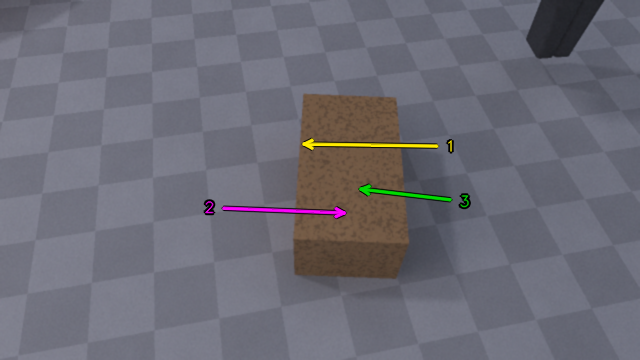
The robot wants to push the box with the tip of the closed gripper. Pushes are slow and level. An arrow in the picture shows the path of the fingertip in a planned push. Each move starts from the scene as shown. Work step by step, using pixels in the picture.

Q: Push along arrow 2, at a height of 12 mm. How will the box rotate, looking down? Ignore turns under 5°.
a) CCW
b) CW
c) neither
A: Center of mass: [347, 182]
Path: [223, 208] to [343, 213]
Looking along the push, its line passes 12 mm right of the center of mass.
Pushing on the right turns it counterclockwise.
Answer: a

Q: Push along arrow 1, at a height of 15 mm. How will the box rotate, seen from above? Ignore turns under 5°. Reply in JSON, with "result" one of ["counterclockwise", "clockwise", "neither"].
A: Center of mass: [347, 182]
Path: [436, 146] to [304, 144]
Looking along the push, its line passes 16 mm right of the center of mass.
Pushing on the right turns it counterclockwise.
Answer: {"result": "counterclockwise"}
